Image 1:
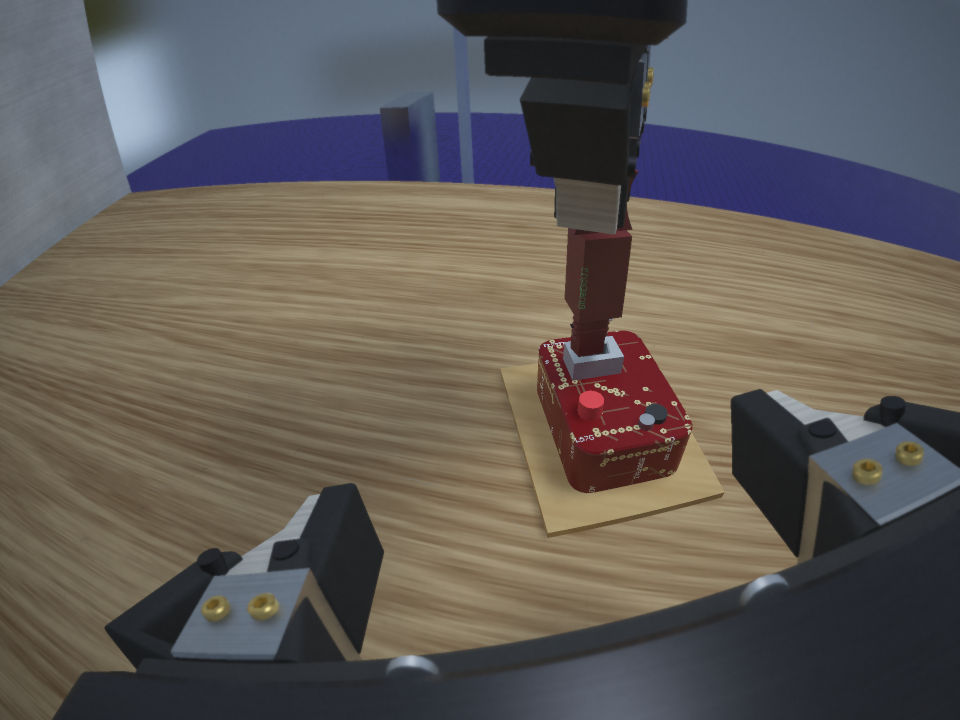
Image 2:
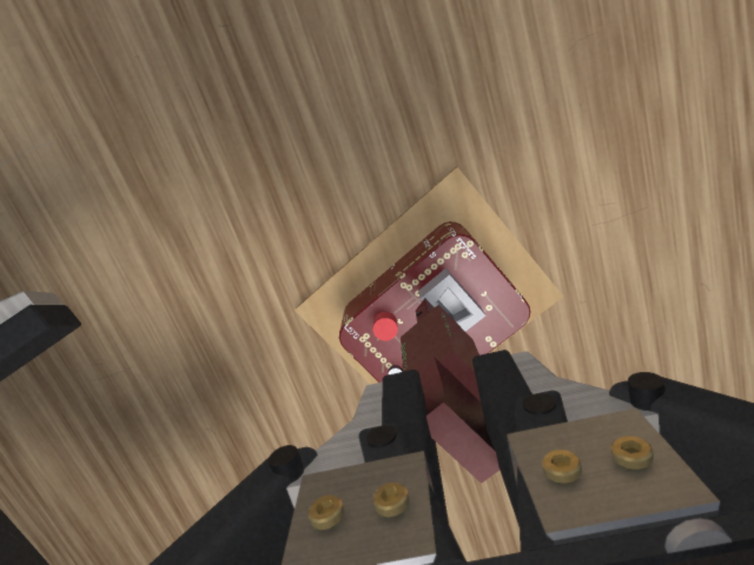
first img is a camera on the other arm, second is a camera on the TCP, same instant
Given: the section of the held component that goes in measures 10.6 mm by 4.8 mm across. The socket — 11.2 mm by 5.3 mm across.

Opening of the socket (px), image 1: (594, 349)
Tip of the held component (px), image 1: (588, 350)
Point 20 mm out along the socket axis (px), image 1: (599, 299)
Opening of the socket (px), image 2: (453, 307)
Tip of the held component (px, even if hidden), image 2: (430, 314)
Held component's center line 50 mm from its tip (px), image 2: (454, 410)
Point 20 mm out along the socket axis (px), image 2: (463, 334)
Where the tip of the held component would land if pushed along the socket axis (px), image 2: (429, 308)
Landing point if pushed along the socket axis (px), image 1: (586, 361)
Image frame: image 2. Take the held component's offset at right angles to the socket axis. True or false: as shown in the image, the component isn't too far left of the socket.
False
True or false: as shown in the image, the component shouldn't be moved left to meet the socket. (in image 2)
True
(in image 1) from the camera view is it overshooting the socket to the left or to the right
to the left
